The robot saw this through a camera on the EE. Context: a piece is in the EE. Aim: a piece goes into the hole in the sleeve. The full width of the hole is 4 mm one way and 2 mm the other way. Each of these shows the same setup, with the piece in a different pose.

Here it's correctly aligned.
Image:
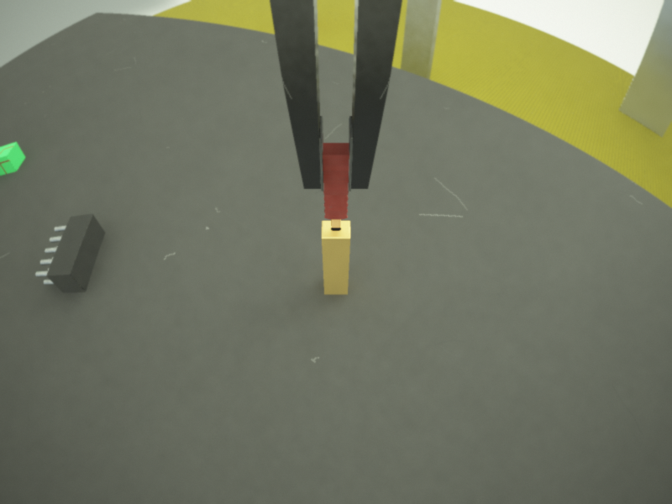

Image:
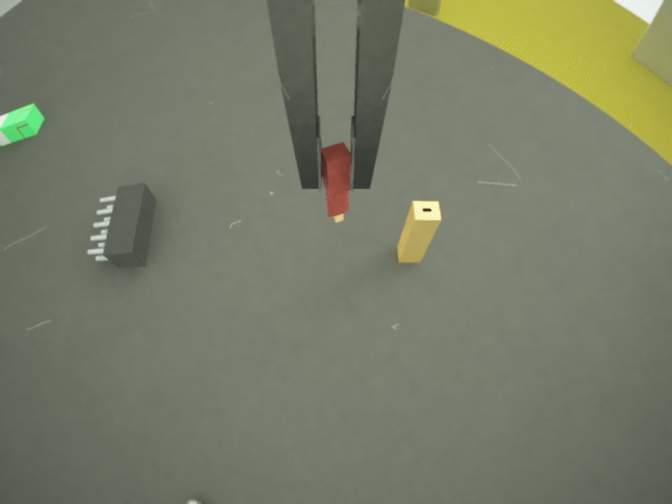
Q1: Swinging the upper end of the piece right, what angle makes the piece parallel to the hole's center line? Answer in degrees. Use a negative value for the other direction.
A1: +3
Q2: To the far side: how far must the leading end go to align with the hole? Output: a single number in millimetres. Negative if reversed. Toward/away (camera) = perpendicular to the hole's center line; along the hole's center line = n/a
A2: +13.5
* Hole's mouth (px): x=427, y=210

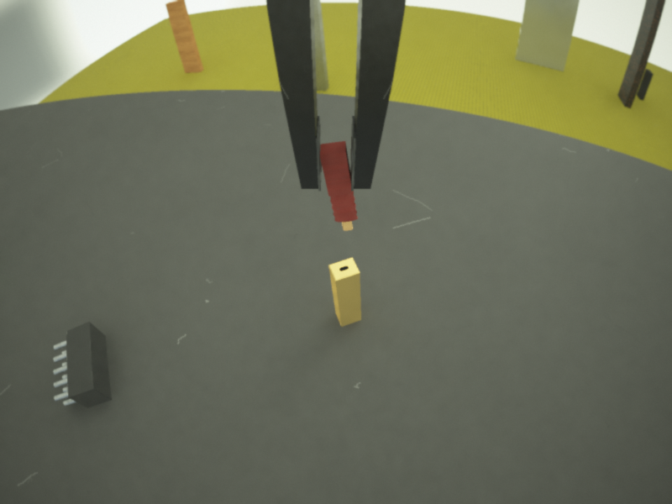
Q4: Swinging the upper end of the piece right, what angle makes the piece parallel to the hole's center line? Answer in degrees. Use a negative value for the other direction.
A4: +5
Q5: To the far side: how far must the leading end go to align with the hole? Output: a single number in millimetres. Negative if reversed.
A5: -1.5
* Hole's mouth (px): x=344, y=268

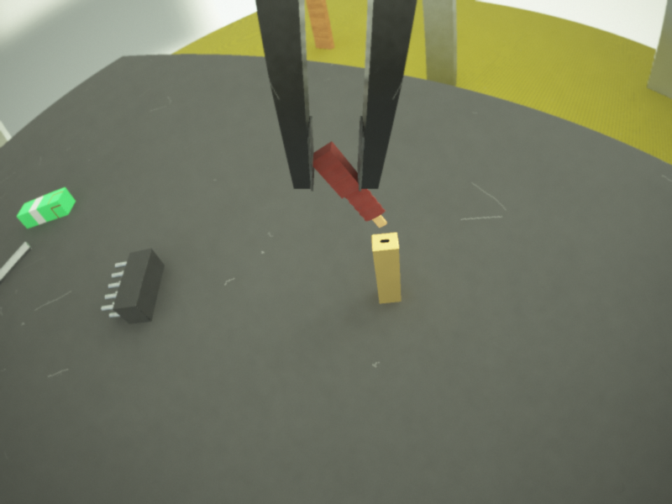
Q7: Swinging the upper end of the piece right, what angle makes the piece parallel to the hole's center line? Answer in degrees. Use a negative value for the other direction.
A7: +27
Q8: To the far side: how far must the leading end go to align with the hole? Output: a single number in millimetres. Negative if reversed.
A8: +7.1
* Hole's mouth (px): x=384, y=241

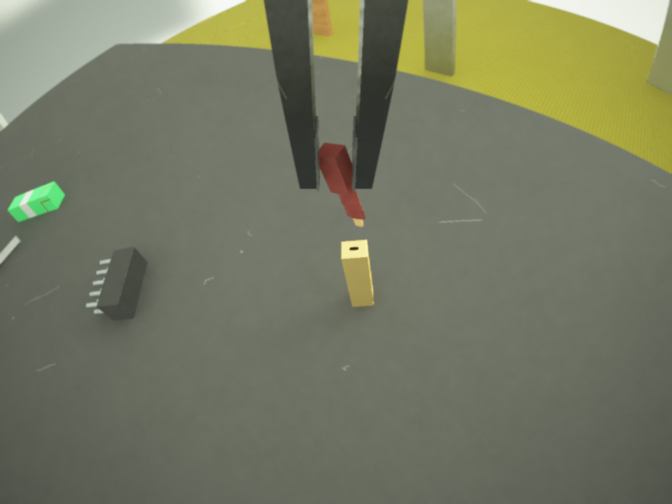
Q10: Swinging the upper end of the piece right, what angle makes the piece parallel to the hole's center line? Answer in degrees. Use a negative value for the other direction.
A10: +9
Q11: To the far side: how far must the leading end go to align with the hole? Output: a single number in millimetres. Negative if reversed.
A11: +1.9
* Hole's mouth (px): x=353, y=248

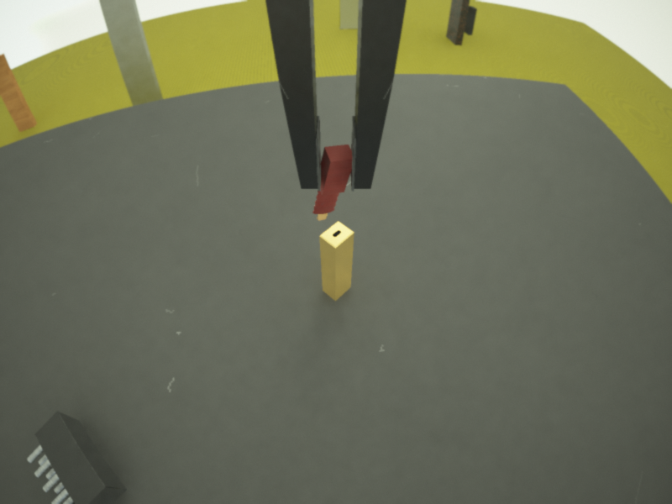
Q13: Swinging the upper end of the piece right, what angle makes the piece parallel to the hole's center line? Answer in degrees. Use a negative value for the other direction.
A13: -10
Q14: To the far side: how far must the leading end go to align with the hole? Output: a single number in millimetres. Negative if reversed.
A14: -1.4
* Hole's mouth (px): x=336, y=233

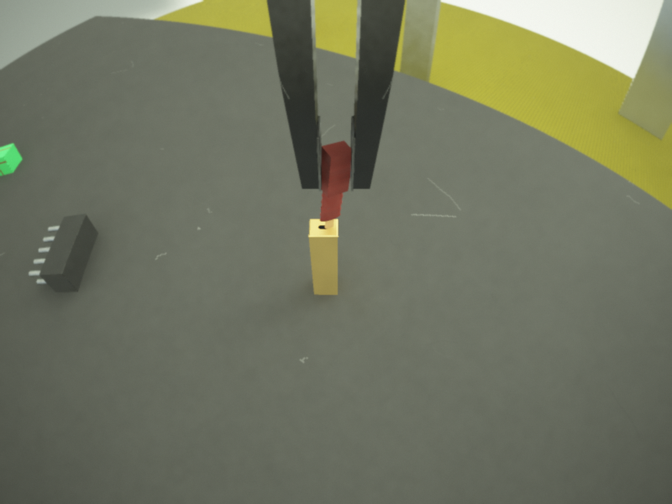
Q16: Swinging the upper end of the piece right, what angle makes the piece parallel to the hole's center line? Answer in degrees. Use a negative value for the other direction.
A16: -5
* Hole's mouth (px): x=323, y=227
